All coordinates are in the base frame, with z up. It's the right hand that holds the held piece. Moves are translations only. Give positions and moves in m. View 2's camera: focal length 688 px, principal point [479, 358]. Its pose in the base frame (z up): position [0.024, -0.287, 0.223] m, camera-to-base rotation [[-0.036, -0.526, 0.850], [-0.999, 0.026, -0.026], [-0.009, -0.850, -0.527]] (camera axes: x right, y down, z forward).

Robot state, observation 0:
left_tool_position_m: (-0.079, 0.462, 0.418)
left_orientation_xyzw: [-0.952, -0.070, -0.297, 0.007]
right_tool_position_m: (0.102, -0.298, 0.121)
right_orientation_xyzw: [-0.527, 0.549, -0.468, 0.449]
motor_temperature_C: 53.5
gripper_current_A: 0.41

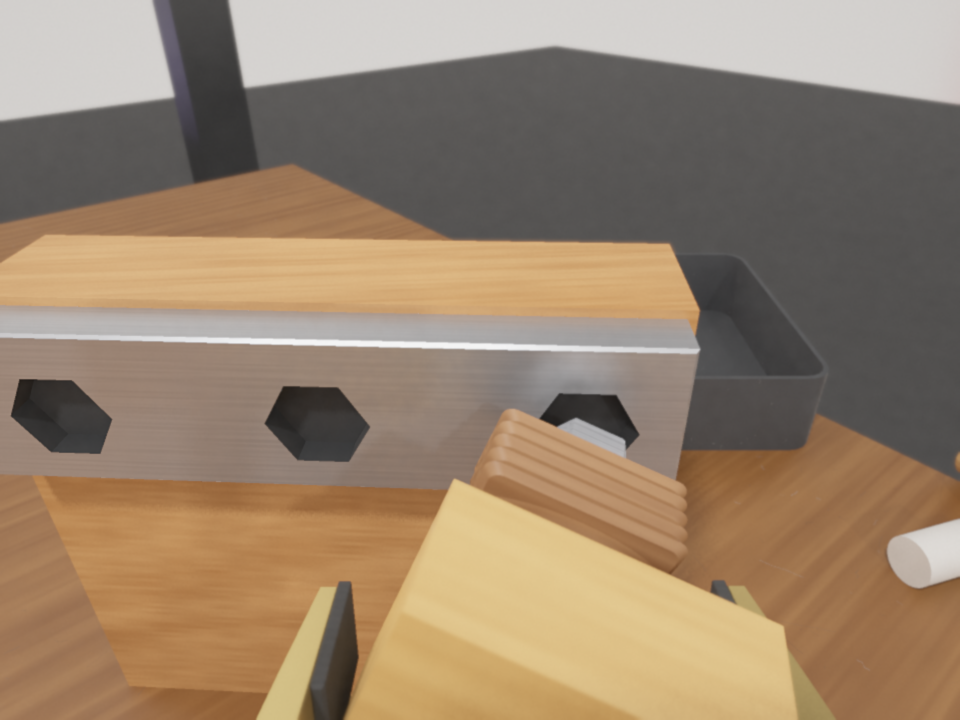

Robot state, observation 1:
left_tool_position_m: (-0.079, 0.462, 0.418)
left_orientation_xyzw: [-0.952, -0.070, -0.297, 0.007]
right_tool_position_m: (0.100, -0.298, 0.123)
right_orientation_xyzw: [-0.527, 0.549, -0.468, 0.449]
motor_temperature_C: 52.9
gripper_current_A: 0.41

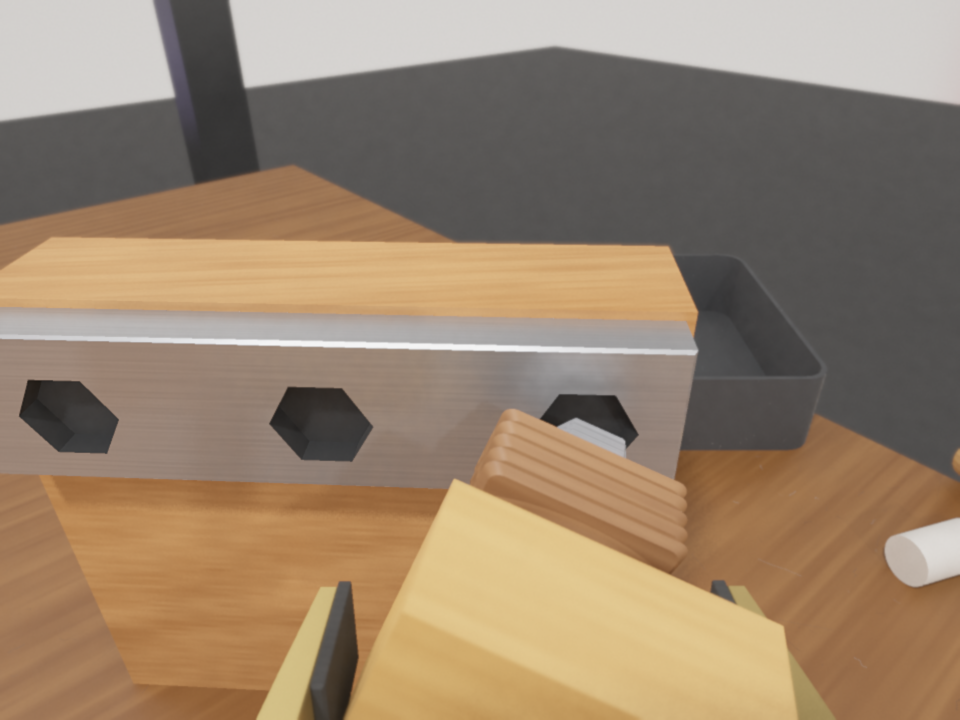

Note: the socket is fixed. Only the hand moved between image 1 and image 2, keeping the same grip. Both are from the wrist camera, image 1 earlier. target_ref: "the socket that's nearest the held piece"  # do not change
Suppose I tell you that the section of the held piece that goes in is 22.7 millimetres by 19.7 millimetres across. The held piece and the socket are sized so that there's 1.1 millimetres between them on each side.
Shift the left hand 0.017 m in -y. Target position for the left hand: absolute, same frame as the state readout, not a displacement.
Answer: (-0.079, 0.445, 0.418)
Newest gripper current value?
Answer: 0.41 A
